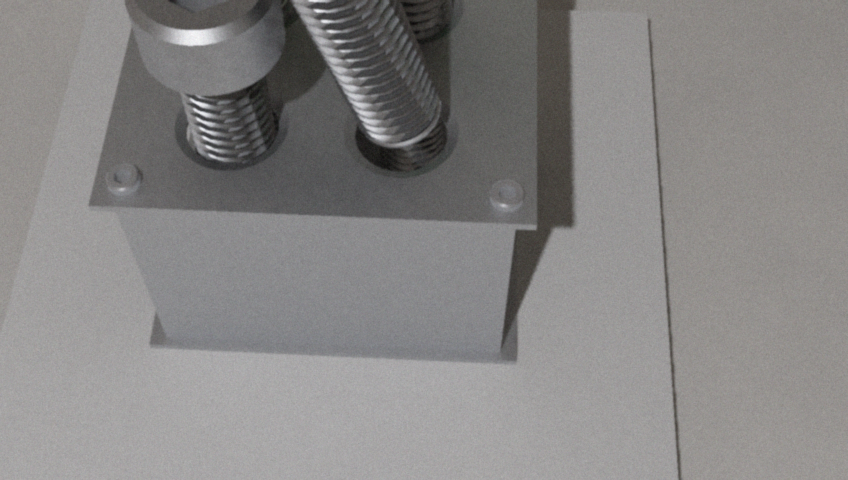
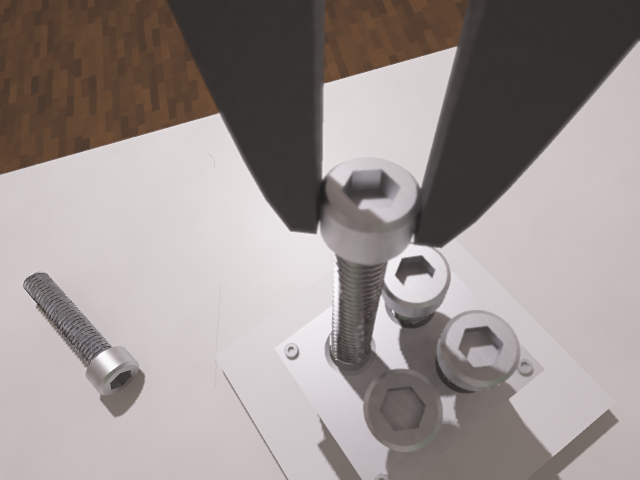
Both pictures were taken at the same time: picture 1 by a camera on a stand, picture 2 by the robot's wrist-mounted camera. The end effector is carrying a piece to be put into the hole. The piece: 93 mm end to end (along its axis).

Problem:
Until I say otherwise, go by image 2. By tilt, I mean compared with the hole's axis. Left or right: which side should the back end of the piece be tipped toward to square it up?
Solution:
Left

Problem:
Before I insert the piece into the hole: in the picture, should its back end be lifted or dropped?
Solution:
Dropped

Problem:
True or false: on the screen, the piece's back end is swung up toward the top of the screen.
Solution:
True

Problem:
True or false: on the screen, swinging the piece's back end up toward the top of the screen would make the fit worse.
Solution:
True
